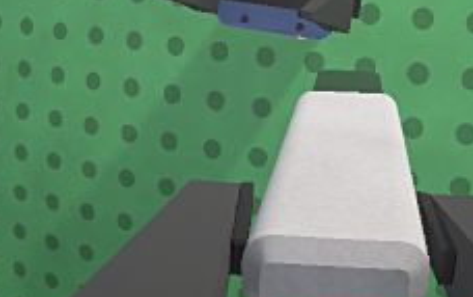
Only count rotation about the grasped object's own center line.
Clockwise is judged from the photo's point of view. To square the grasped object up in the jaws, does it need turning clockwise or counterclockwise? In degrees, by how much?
2° clockwise
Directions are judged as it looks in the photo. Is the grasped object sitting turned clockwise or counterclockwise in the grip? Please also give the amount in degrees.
2° counterclockwise
